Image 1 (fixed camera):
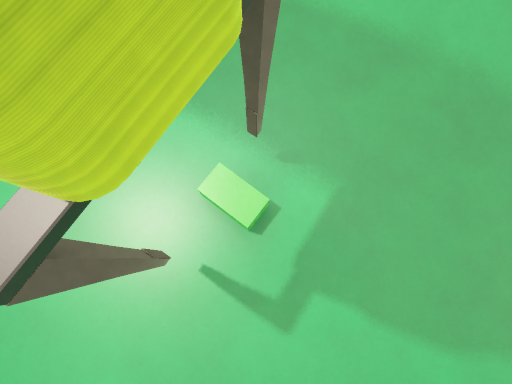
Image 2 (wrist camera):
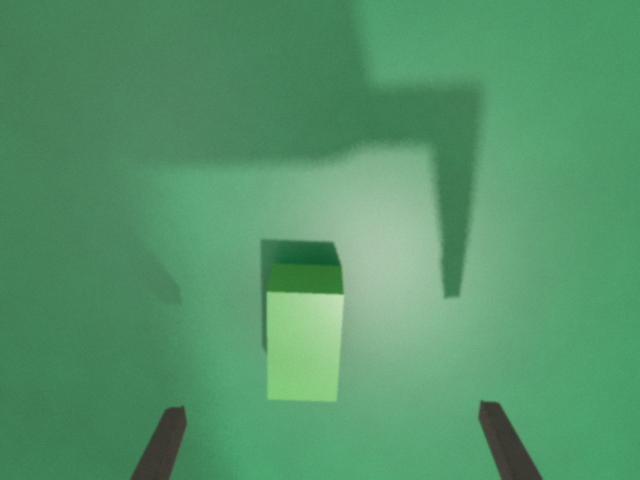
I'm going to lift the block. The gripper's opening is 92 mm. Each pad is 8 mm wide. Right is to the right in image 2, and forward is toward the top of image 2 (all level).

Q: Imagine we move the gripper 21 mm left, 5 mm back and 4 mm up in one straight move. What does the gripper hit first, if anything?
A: Nothing

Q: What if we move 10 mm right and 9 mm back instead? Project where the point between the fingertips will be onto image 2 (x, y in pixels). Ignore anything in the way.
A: (362, 433)

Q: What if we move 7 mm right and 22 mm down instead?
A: (351, 366)

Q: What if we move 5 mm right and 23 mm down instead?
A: (345, 364)
